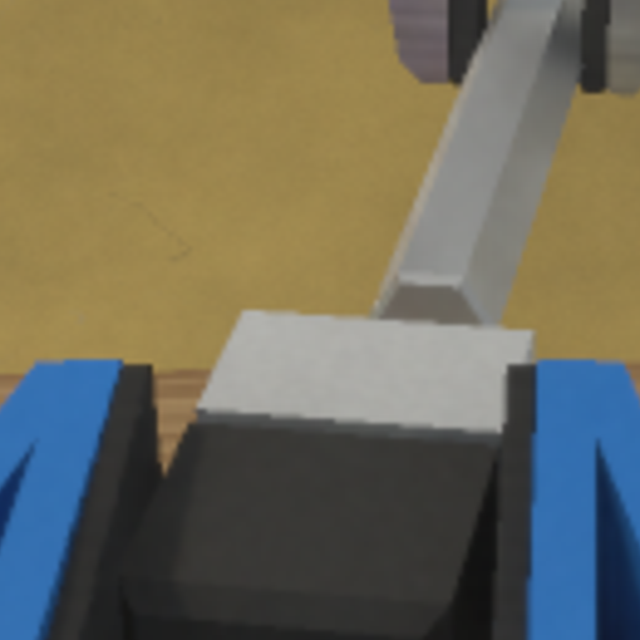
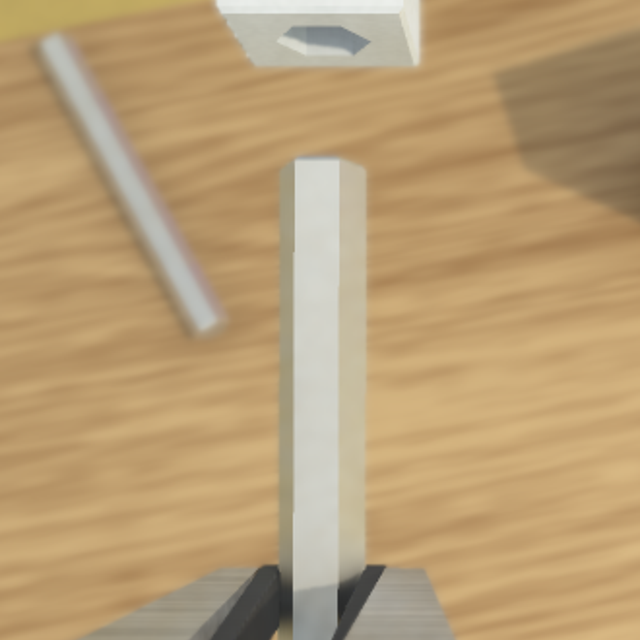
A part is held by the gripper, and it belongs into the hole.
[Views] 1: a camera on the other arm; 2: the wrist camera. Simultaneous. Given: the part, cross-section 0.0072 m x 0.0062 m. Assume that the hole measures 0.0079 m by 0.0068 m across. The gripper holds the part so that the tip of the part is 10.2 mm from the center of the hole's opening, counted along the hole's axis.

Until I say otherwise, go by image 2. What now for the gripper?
It's lined up and straight, so slide it straight in.

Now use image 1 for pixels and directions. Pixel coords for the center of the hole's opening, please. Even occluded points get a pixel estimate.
(393, 431)

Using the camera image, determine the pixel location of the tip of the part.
(430, 328)

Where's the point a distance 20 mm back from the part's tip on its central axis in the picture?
(493, 157)

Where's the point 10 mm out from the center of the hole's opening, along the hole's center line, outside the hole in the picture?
(430, 329)

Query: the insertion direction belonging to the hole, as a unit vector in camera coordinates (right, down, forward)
[-0.14, 0.47, -0.87]

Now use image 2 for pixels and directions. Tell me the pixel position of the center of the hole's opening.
(323, 41)

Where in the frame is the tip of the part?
(323, 164)

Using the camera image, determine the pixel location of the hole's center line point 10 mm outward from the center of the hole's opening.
(323, 162)

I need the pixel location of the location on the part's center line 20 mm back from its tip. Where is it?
(322, 407)

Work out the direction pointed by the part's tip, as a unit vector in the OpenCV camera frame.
[0.00, -1.00, 0.02]

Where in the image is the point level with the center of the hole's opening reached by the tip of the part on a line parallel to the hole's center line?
(323, 41)

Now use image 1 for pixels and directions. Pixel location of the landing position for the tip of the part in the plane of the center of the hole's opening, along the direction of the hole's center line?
(393, 431)
